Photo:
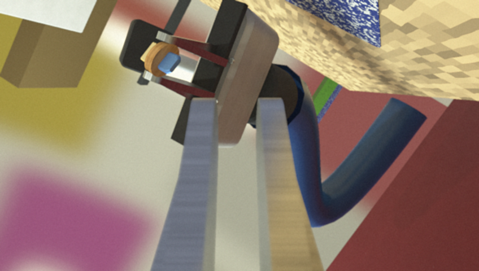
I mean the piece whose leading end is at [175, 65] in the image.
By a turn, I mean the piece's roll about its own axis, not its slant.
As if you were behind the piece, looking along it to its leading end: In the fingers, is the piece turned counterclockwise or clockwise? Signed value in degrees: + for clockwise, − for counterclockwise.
-19

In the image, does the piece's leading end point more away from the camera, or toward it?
Toward

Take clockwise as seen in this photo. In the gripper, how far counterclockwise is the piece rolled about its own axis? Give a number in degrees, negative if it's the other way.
-19

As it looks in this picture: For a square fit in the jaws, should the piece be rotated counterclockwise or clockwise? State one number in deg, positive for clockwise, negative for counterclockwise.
-19

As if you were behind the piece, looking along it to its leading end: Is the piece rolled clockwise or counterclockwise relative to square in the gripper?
Counterclockwise
